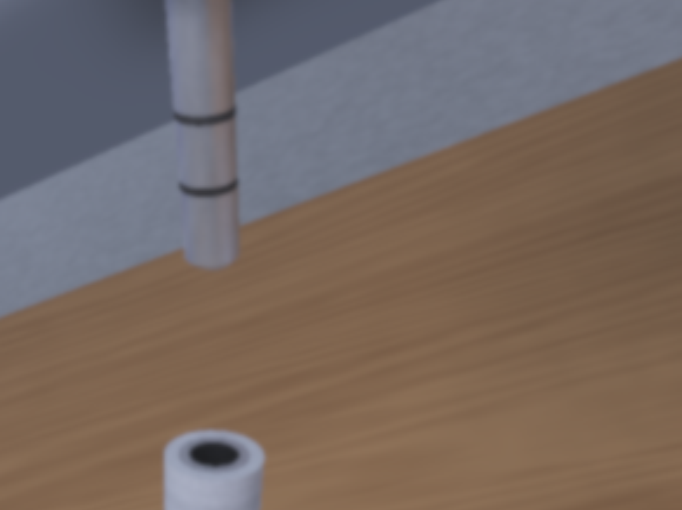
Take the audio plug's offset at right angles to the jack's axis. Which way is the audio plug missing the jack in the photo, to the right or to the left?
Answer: It's missing it to the left.

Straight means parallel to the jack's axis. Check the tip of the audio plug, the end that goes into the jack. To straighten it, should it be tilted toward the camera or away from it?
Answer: Toward the camera

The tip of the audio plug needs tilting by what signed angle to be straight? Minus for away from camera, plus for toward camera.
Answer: +9°

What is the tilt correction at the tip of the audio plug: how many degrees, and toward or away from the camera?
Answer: 9° toward the camera

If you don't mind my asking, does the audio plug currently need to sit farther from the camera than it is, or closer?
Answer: farther

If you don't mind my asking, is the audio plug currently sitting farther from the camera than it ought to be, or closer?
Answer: closer

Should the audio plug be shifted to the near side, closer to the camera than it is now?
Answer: No

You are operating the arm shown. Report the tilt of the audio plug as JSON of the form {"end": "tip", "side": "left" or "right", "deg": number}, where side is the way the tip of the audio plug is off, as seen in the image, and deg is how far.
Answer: {"end": "tip", "side": "right", "deg": 5}
